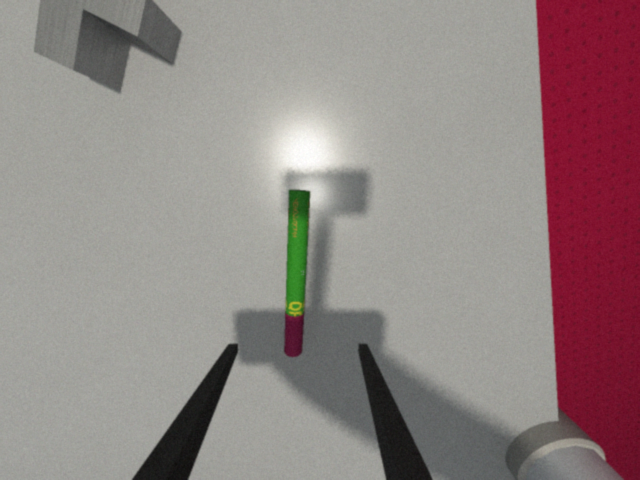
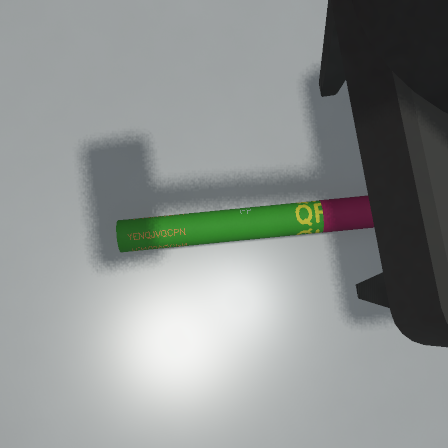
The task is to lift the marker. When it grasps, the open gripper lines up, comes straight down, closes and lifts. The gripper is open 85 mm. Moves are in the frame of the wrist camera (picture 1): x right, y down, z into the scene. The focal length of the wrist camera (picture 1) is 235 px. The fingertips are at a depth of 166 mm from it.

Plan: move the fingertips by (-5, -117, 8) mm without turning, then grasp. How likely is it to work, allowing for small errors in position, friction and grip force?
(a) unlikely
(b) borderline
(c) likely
b

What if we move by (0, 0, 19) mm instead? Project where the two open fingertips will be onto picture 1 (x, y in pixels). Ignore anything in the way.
(246, 335) and (354, 335)

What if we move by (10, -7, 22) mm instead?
(259, 326) and (366, 326)

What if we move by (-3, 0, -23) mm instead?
(220, 364) and (360, 364)

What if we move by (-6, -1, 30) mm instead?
(243, 328) and (345, 329)

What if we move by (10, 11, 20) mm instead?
(258, 350) and (366, 350)

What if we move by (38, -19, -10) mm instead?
(289, 324) and (417, 324)

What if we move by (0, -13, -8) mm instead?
(233, 333) and (360, 333)
